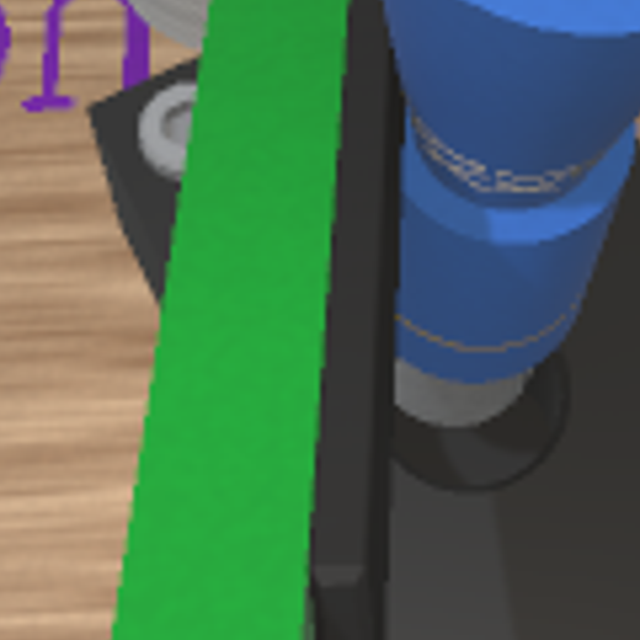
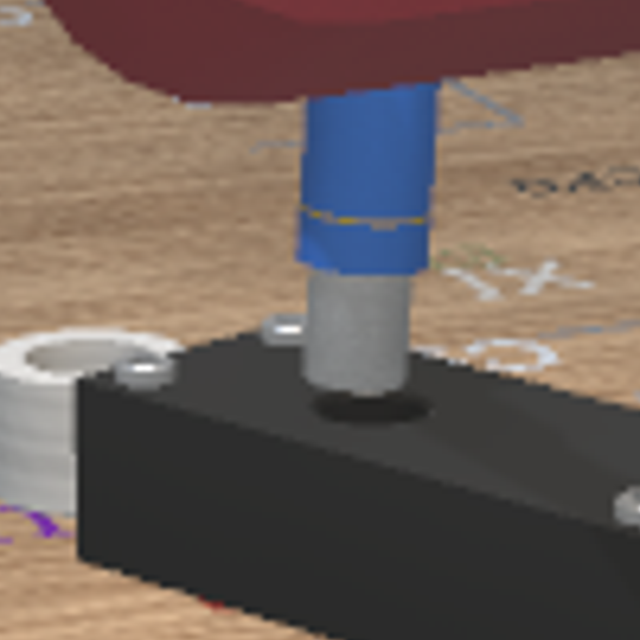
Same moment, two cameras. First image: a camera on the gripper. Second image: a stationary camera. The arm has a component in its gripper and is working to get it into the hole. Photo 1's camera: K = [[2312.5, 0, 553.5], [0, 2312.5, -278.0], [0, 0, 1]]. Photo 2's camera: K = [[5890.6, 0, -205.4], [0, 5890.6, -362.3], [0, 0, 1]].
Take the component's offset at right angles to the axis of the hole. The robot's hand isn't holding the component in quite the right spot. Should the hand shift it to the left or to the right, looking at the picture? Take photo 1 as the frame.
It should shift it to the right.
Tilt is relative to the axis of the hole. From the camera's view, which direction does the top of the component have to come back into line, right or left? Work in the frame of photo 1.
Left
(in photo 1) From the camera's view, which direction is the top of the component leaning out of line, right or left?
Right
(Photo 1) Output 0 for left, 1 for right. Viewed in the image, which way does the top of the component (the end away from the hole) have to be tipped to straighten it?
0
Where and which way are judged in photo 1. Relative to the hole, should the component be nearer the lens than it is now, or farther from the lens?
Nearer
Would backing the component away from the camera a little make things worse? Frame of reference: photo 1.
Yes
